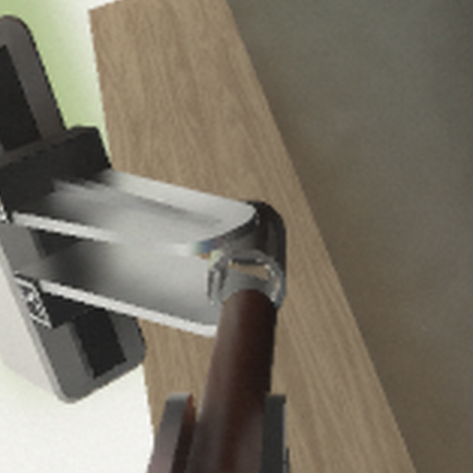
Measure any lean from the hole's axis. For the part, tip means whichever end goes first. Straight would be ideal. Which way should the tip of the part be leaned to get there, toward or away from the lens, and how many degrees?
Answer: Toward the lens, 2°

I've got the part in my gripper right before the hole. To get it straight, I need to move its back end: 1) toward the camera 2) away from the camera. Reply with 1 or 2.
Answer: 2

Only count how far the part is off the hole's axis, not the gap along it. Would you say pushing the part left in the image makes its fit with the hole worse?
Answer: No

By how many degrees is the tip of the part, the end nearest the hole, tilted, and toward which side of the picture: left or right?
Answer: 2° to the right
